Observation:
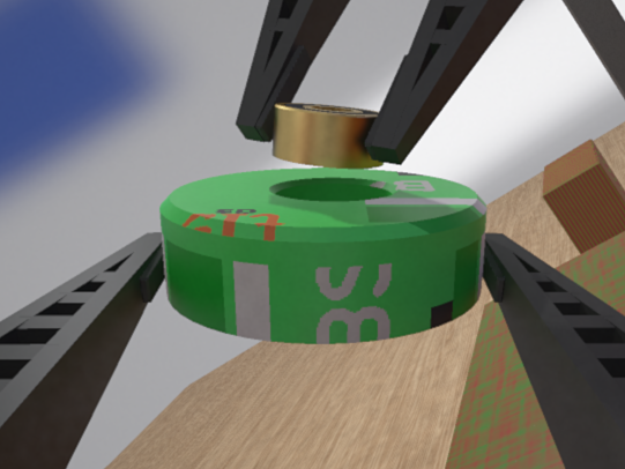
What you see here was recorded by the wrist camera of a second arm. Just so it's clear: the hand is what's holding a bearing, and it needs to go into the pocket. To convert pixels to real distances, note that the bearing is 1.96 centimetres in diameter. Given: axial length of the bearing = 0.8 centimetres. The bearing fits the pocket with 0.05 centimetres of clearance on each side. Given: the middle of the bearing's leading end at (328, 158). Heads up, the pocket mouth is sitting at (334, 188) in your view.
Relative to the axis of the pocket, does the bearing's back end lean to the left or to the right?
right
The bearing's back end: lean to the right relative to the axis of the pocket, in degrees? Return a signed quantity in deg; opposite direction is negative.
5
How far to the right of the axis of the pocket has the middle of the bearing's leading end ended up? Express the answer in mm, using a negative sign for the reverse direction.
-1.0
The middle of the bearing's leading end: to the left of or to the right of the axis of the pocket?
left
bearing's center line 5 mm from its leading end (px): (330, 129)
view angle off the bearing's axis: 81 degrees
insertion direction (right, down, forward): [-0.01, 0.96, 0.28]
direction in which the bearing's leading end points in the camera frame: [-0.09, 0.95, 0.29]
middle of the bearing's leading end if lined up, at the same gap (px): (333, 159)
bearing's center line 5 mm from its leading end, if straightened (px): (328, 129)
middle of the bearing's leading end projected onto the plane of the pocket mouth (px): (328, 186)
